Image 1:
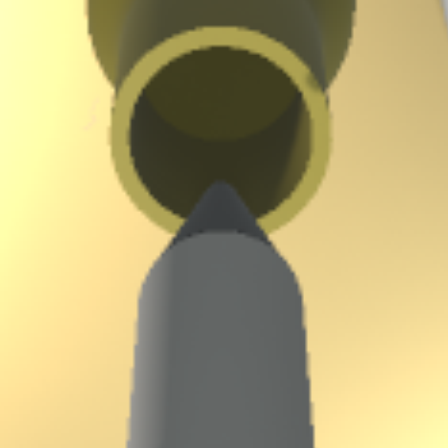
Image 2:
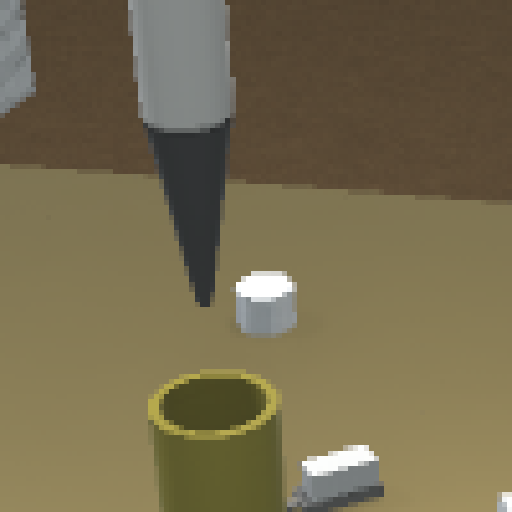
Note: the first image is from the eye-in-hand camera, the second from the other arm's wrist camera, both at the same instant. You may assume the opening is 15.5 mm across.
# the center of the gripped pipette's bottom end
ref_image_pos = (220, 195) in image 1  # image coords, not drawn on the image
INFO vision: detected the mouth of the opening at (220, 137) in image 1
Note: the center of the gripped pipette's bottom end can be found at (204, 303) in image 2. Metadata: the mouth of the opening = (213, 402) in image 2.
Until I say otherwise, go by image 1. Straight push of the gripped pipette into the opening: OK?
Yes. It's lined up and straight, so guide it straight in.
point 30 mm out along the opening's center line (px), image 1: (220, 253)
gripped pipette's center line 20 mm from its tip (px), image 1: (220, 279)
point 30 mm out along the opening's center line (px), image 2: (195, 206)
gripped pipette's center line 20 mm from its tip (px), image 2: (192, 163)
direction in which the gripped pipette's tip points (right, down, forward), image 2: [0.04, 0.85, 0.52]
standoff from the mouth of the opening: 16 mm
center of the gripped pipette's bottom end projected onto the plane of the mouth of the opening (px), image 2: (213, 402)
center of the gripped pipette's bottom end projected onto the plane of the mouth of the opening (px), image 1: (220, 137)
